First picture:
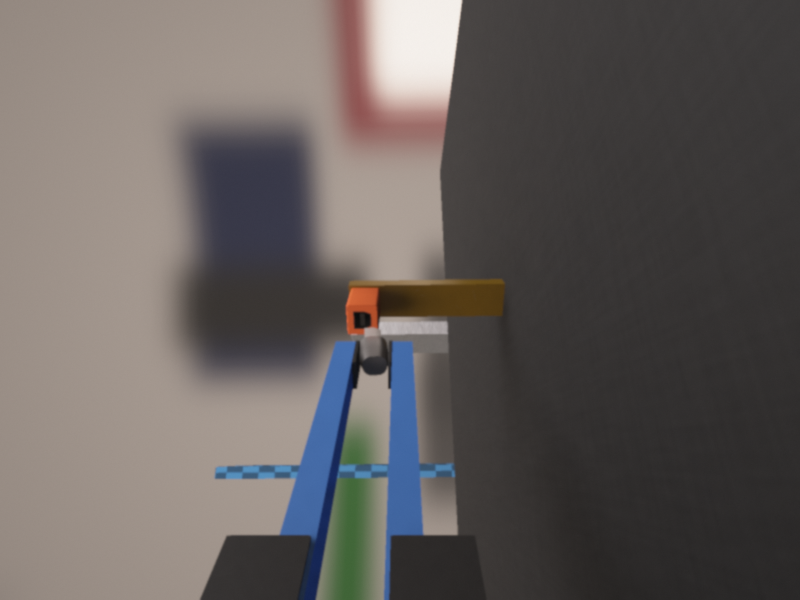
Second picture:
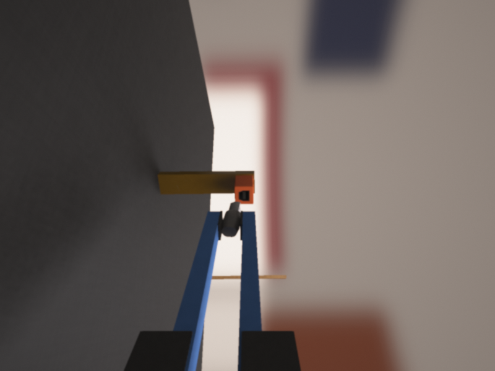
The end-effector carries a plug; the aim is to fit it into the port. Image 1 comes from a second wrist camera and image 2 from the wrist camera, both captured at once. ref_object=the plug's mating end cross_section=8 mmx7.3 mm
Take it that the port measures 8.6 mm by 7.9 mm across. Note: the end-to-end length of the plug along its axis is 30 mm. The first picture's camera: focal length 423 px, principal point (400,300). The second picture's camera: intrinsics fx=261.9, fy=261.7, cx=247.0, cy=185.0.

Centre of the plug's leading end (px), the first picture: (372,335)
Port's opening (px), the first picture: (362,320)
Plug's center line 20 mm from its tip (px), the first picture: (374,354)
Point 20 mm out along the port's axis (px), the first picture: (358,338)
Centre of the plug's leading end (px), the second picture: (235,206)
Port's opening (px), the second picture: (244,195)
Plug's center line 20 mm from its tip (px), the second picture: (231,222)
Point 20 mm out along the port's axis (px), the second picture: (243,207)
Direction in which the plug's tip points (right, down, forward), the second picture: [0.09, -0.47, 0.88]
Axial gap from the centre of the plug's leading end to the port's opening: 17 mm
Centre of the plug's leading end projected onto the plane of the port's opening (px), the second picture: (236,195)
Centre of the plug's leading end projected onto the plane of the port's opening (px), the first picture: (374,319)

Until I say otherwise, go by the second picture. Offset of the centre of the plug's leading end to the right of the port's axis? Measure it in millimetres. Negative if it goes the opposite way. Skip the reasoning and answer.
-6

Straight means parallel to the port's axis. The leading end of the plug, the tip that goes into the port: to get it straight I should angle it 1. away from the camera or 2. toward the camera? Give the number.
1

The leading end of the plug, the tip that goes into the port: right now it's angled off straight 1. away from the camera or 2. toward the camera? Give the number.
2

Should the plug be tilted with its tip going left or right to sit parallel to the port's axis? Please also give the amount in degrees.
5 degrees left

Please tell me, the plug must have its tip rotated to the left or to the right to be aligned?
To the left.

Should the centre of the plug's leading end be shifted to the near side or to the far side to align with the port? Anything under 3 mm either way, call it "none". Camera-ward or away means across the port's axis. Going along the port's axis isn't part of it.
none

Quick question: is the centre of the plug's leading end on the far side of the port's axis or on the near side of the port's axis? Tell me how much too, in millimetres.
0 mm

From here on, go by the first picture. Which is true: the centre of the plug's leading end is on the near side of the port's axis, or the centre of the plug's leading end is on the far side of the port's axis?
Near side

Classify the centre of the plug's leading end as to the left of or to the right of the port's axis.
Right

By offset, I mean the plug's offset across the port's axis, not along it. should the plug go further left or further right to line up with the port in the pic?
further left
